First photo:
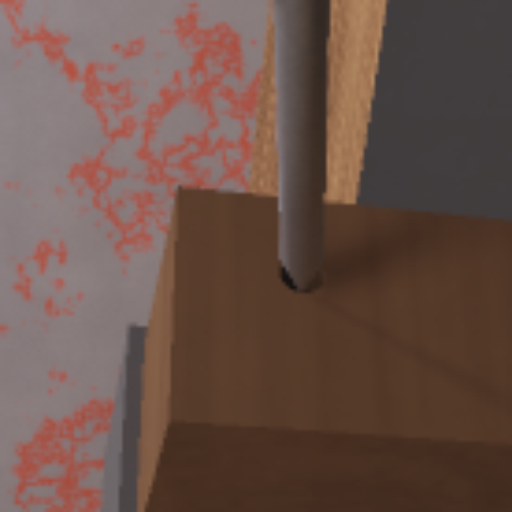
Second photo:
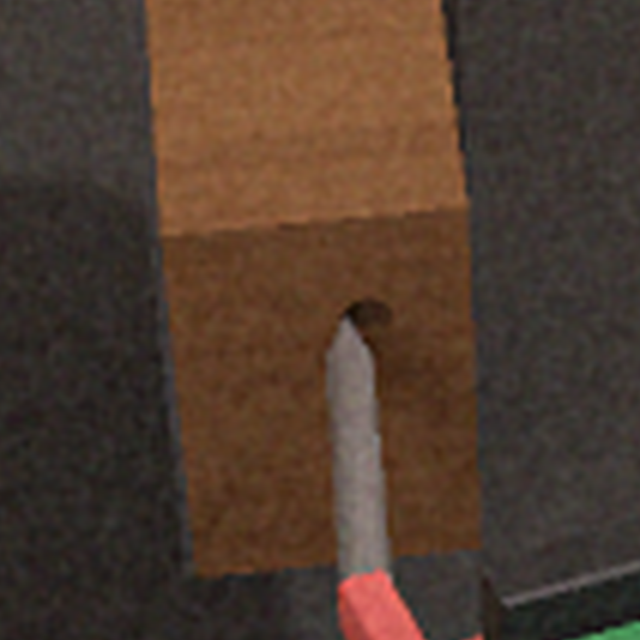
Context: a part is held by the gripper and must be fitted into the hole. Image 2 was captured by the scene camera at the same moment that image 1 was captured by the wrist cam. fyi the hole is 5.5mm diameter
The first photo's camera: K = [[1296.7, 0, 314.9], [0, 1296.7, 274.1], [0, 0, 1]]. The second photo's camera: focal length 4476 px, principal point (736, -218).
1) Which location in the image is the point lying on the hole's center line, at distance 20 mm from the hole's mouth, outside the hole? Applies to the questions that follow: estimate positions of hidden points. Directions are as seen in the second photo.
(383, 461)
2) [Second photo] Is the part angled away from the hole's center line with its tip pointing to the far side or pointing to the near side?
Far side
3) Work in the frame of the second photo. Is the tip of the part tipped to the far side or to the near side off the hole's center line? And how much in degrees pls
12° to the far side
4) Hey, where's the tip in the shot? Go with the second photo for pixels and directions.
(345, 320)
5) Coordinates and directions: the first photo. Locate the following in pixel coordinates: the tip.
(302, 289)
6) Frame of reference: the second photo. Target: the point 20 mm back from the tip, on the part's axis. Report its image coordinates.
(354, 435)
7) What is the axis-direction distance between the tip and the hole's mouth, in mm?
0
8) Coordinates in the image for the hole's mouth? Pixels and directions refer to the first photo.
(302, 273)
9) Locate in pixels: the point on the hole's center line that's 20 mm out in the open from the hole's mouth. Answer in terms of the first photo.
(339, 174)
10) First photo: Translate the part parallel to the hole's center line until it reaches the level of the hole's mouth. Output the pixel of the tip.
(302, 290)
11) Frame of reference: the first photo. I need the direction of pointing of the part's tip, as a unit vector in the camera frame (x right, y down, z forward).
[-0.01, 0.52, 0.85]
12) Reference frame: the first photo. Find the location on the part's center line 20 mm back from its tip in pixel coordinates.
(302, 192)
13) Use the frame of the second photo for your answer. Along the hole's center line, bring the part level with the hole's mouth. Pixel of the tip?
(345, 319)
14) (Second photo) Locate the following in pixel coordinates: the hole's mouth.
(367, 317)
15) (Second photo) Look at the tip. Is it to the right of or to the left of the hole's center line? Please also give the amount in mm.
2 mm left
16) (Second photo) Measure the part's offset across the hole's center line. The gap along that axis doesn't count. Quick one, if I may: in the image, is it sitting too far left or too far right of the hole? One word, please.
left
